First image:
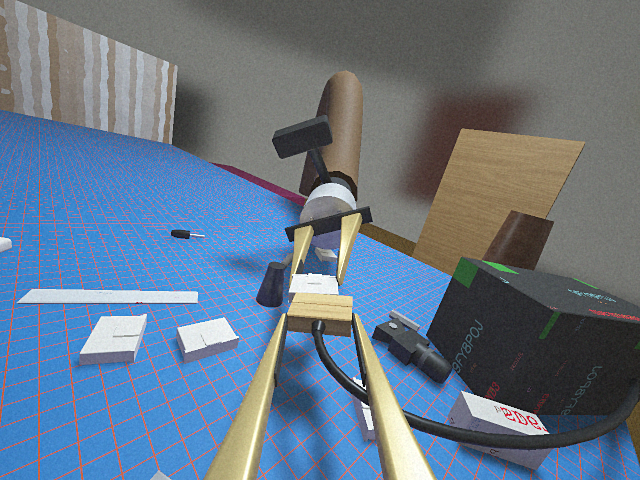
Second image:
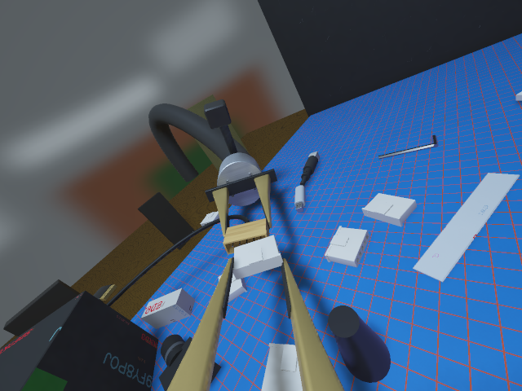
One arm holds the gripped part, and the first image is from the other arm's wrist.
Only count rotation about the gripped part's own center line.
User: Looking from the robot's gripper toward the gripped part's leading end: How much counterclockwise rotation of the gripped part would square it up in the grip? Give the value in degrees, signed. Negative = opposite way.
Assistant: -18.5
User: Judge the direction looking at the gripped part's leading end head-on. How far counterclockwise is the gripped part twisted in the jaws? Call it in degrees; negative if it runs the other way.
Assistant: -18.5
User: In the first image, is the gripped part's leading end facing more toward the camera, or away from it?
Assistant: toward
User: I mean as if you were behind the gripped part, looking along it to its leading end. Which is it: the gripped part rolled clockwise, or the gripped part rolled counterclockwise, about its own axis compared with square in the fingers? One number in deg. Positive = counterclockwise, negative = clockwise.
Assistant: 18.5
